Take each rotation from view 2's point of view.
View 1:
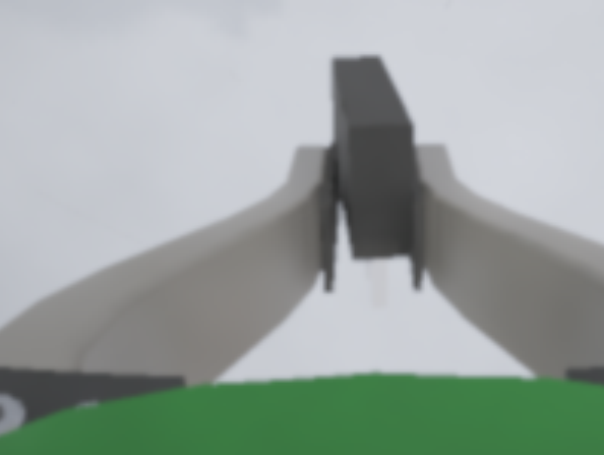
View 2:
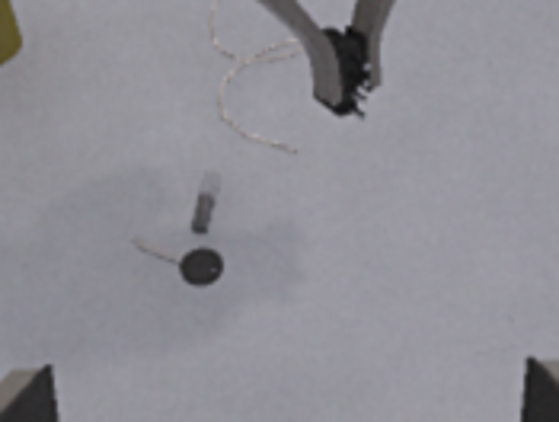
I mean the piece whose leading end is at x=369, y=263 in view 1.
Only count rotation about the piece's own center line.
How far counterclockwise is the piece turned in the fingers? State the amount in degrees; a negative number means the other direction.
-7
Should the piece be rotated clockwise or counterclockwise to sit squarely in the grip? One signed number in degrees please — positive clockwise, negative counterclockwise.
-7
